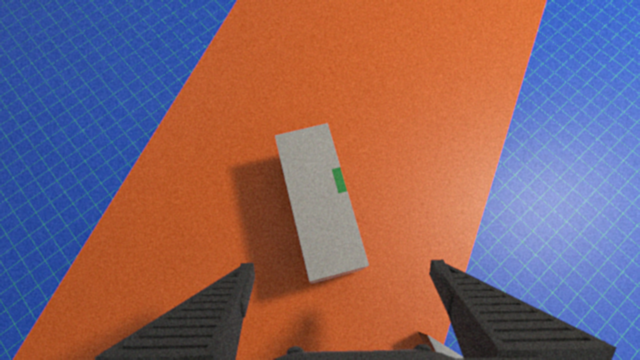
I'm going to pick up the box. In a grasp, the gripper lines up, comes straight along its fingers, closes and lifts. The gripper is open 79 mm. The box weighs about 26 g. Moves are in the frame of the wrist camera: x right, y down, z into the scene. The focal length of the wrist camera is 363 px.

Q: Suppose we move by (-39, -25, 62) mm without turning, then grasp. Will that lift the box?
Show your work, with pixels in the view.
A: Open fingertips: (210, 204) and (337, 202)
Their height above the table: 15 mm
Way in: a finger hits the box at (342, 233).
Answer: No.

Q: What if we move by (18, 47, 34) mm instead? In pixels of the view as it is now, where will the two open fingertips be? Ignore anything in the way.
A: (299, 340) and (443, 337)

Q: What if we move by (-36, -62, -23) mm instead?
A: (150, 124) and (353, 121)
